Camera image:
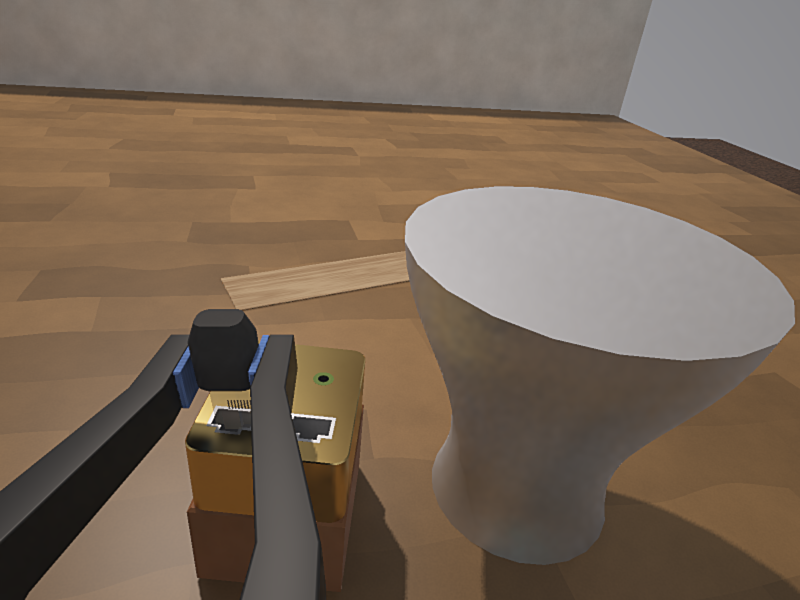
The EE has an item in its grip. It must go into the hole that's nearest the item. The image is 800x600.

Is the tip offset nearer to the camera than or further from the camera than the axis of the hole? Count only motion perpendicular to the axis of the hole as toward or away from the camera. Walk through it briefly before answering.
Tip at (238, 417), hole at (233, 418)
Gap along the axis ≈ 2.4 mm
Pushed straight in, it lands at (238, 423)
Its miss has a component of 5.7 px nearer to the camera
Scale that way ≈ 2.19 px/mm
Offset = 5.7 / 2.19 = 2.6 mm
So: nearer
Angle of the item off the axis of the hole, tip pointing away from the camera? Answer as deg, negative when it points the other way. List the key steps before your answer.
Tip at (238, 417)
30 mm back along its center line: (222, 335)
If it were straight, that would be at (232, 337)
The difference has a component of 2.6 px further from the camera
At about 2.0 px/mm, that's 2.6 / 2.0 = 1.3 mm
Its back end leans asin(1.3 / 30) = 2° that way, so its tip points nearer to the camera
So: -2
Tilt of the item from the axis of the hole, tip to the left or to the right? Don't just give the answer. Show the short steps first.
Tip at (238, 417)
30 mm back along its center line: (222, 335)
If it were straight, that would be at (232, 337)
The difference has a component of 9.6 px to the left
At about 3.73 px/mm, that's 9.6 / 3.73 = 2.6 mm
Its back end leans asin(2.6 / 30) = 5° that way, so its tip points to the right
So: right
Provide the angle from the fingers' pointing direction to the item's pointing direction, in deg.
90°
